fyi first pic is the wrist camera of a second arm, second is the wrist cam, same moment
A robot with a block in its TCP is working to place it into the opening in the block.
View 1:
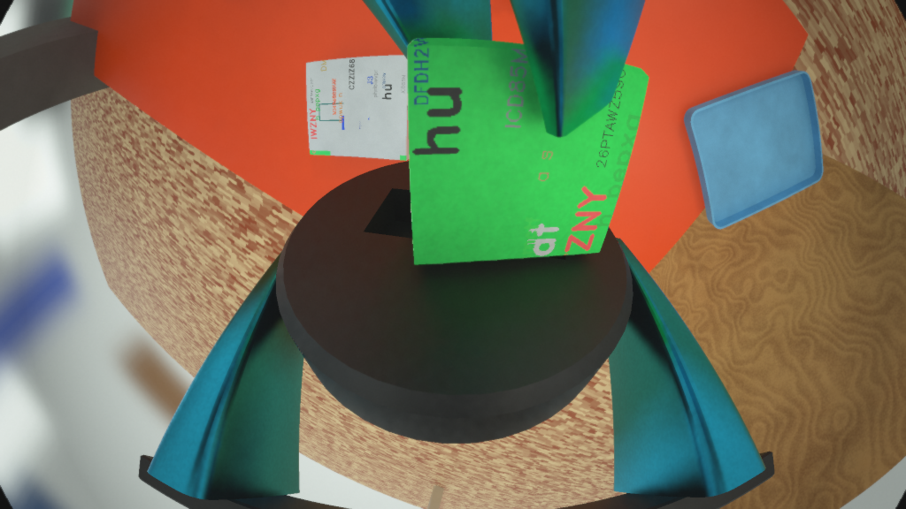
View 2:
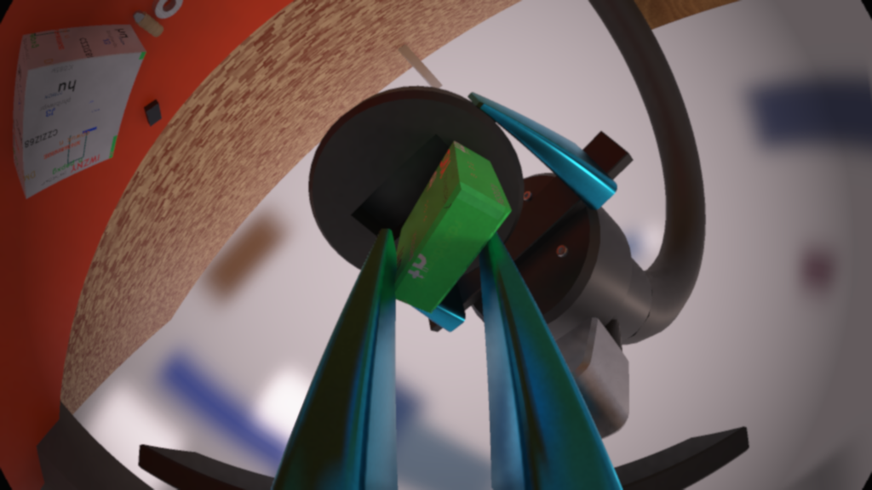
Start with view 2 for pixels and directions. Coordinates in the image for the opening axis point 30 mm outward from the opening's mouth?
x=402, y=250
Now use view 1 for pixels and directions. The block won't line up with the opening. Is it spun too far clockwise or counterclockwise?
It's spun 18° too far counterclockwise.
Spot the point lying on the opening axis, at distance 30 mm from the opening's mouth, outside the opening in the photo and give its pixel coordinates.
x=478, y=71
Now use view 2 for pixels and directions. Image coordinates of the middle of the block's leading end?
x=443, y=195
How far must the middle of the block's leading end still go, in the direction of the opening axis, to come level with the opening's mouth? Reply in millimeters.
1 mm
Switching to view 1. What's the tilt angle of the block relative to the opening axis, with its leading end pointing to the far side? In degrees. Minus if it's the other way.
-3
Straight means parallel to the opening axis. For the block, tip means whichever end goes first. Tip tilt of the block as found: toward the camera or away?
As found, the tip is tilted 3° toward the camera.
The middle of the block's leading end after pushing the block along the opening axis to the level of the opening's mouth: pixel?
x=504, y=245
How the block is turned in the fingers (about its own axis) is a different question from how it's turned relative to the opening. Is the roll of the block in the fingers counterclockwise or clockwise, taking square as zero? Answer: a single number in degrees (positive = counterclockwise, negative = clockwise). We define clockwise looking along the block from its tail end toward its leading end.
-31
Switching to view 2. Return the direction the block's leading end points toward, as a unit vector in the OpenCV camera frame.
[0.02, -0.55, 0.83]
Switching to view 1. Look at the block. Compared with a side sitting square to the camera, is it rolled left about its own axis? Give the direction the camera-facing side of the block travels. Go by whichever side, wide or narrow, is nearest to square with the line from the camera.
no
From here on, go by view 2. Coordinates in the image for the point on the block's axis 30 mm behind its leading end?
x=443, y=247
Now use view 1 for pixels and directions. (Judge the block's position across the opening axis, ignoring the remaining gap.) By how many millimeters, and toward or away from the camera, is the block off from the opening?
7 mm toward the camera.
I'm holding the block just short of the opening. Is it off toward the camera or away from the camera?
It's off toward the camera.
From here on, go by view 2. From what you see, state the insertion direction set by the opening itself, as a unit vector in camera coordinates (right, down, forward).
[-0.02, -0.58, 0.82]
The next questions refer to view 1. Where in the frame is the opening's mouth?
x=468, y=218
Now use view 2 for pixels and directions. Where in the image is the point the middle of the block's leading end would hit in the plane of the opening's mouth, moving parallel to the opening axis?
x=443, y=193
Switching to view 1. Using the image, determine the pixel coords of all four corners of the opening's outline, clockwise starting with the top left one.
x=392, y=188, x=558, y=209, x=565, y=259, x=363, y=231
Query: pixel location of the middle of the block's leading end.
x=505, y=241
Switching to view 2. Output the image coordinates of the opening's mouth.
x=409, y=194
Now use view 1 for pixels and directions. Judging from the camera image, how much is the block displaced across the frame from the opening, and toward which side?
8 mm toward the right
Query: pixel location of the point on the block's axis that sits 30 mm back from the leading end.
x=527, y=75
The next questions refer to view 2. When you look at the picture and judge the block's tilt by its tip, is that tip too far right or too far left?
The tip is too far right.
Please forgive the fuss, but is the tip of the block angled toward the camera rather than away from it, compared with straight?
No
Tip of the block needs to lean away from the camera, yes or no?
No
